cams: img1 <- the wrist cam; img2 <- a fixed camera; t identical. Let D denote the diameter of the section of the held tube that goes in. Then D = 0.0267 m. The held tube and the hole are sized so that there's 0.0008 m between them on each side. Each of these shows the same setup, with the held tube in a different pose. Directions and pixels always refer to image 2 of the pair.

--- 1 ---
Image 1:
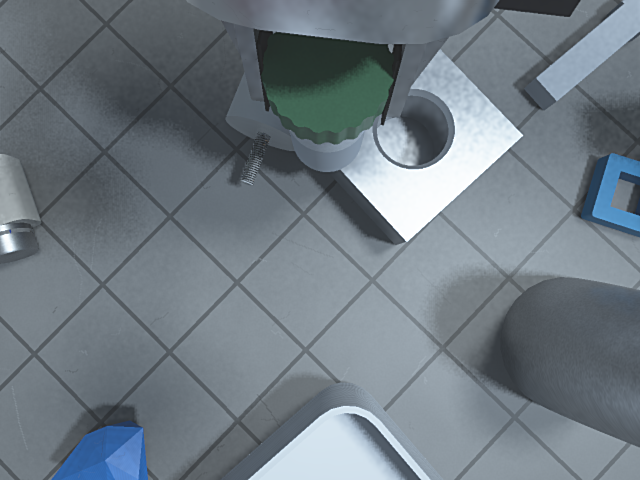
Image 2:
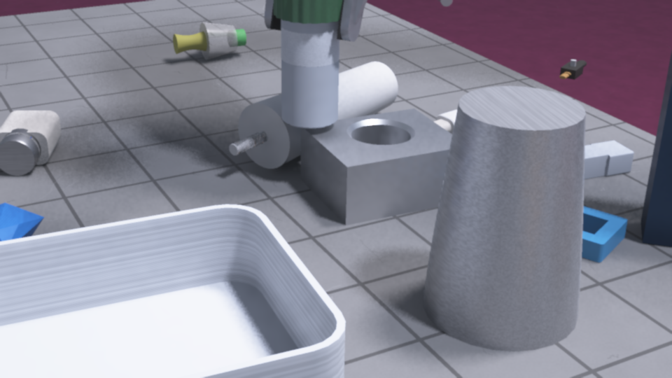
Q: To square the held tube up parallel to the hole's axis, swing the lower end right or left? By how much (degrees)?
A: 0°
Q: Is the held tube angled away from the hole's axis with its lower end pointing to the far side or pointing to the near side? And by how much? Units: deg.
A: 0°
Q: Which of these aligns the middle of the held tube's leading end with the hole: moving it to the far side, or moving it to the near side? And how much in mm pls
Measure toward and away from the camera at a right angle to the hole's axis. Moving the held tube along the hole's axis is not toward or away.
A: 5.3 mm to the near side

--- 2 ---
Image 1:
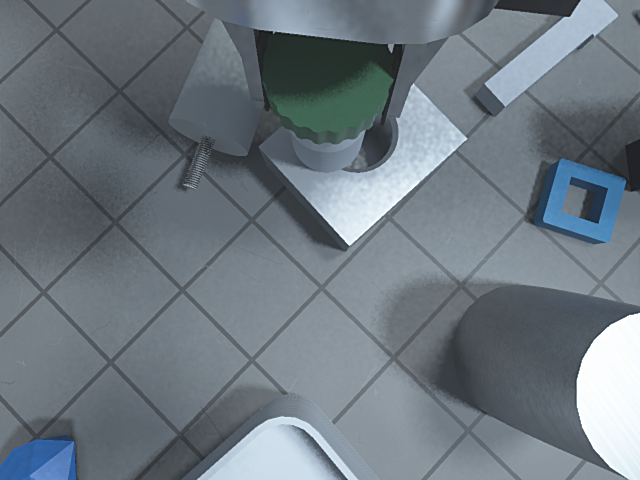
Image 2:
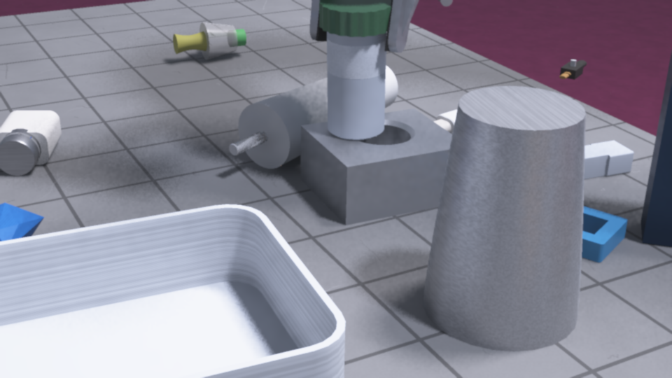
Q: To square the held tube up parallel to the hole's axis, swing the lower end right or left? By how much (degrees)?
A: 1° left
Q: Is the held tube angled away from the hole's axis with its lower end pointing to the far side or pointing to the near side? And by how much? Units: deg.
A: 2° to the far side
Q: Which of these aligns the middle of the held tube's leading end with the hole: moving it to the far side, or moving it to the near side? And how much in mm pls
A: 0.3 mm to the near side
